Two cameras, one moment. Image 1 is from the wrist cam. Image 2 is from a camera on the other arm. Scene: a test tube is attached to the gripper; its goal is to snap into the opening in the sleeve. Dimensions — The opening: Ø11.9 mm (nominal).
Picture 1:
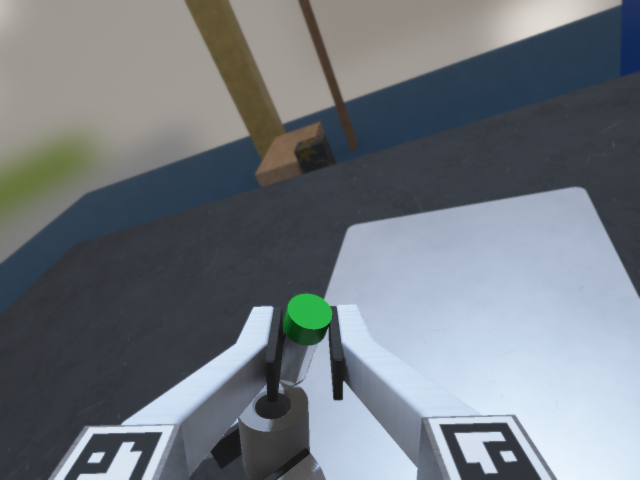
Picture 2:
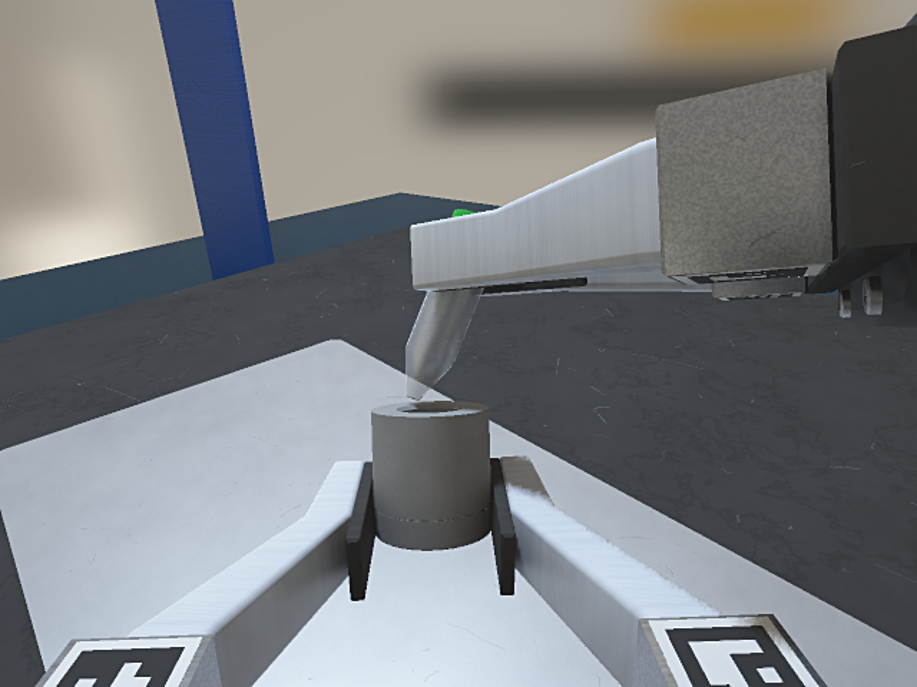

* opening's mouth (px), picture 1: (273,403)
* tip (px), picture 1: (285,386)
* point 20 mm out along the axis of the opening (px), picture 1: (269,352)
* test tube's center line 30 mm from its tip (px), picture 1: (303,331)
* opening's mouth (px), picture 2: (430,408)
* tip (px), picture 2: (412,398)
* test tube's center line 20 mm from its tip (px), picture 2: (447,309)
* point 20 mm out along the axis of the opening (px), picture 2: (427,306)
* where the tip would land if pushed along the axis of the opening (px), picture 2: (412,404)
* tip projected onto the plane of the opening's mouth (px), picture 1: (286,389)
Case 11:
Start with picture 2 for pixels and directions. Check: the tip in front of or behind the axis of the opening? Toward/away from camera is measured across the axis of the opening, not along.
behind
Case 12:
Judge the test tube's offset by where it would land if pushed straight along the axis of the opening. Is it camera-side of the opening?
No.
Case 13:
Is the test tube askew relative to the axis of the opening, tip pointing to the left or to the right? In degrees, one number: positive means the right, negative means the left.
-23.0
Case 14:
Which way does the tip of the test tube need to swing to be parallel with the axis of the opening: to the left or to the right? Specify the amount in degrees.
right, 23.0°
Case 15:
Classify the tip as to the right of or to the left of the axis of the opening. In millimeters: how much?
left, 3.5 mm
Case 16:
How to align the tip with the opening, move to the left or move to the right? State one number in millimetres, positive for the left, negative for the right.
-3.5
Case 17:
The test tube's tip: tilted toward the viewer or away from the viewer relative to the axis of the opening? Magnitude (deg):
toward, 1.3°
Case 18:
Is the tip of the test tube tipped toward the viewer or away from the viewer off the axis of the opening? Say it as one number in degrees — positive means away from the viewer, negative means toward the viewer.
-1.3
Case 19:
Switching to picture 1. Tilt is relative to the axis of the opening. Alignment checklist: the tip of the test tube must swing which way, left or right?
right
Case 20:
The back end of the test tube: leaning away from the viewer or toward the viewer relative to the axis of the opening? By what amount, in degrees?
toward, 20.3°
